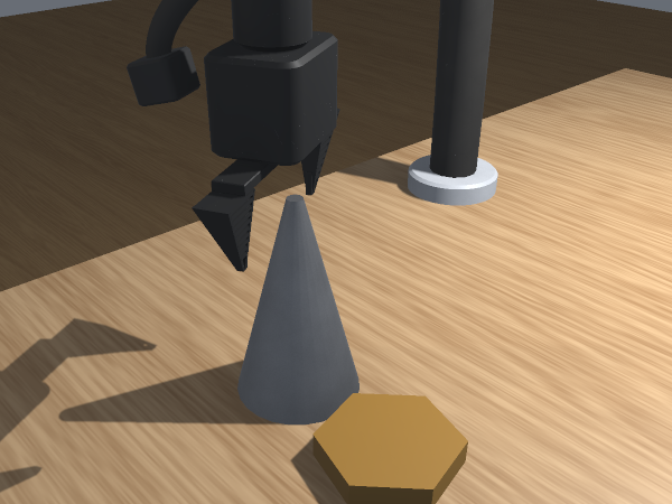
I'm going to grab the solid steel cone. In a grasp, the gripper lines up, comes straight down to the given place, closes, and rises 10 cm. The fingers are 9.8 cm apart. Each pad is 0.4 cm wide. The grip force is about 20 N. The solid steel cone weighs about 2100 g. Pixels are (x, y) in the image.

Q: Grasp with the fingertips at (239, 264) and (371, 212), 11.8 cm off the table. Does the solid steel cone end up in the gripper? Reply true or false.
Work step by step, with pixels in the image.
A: Way in: clear.
Between the pads: nothing. They close 0.5 cm to the side of it.
Answer: false
